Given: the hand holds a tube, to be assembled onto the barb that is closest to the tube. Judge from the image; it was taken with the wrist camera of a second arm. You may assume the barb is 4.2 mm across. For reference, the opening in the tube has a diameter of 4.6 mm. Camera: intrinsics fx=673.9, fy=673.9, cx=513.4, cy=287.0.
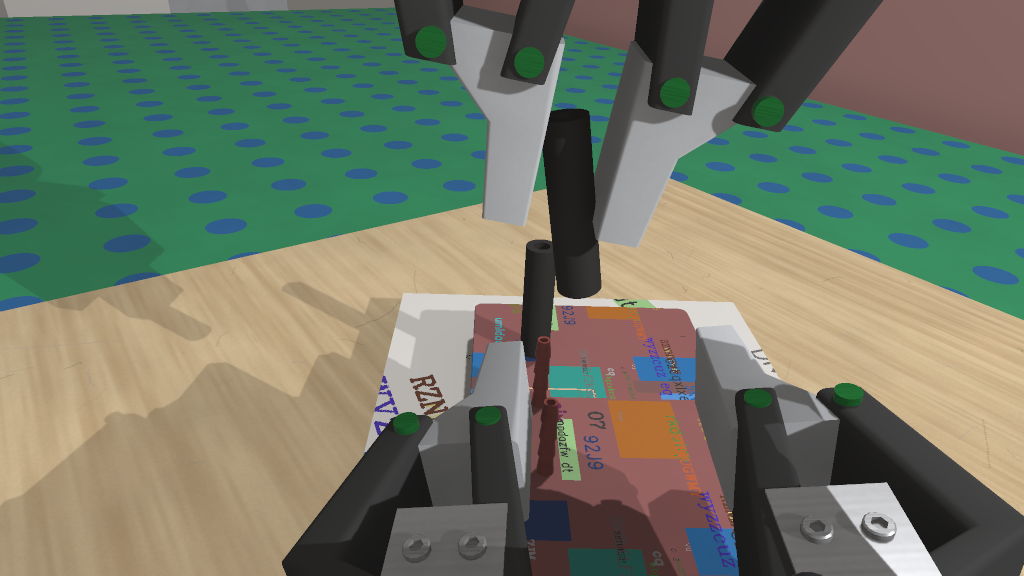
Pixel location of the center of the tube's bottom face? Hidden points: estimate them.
(579, 288)

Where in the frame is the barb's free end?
(551, 402)

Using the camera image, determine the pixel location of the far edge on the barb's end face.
(551, 397)

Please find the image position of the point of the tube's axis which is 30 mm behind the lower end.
(566, 144)

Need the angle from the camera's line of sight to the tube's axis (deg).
61°

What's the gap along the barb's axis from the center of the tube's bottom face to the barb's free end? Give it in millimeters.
30.1 mm

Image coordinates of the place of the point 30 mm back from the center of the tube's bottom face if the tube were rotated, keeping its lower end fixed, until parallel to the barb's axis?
(594, 143)

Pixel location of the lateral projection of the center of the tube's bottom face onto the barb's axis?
(561, 285)

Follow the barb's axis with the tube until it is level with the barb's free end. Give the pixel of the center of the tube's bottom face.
(567, 405)

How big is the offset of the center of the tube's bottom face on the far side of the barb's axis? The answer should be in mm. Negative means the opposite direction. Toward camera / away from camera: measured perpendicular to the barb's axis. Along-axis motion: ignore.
-0.7

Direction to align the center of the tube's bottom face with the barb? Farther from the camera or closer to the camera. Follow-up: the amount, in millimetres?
farther, 0.7 mm
